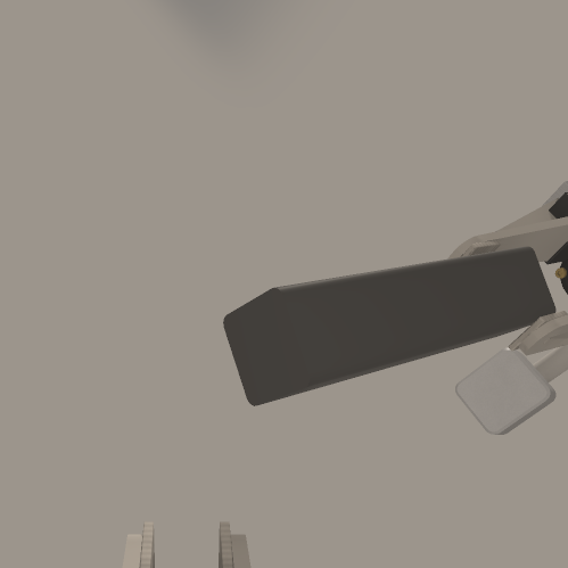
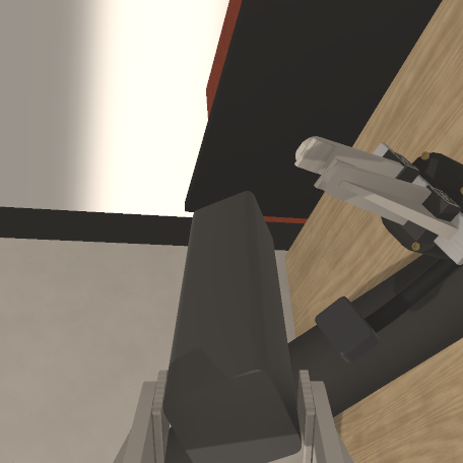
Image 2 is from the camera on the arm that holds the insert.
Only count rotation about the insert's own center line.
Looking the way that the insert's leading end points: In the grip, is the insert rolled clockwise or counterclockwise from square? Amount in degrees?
counterclockwise, 23°
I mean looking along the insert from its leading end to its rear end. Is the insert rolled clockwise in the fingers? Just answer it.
yes
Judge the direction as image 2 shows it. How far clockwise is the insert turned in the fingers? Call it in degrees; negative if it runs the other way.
-23
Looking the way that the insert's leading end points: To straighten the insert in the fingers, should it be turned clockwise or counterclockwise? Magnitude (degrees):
clockwise, 23°
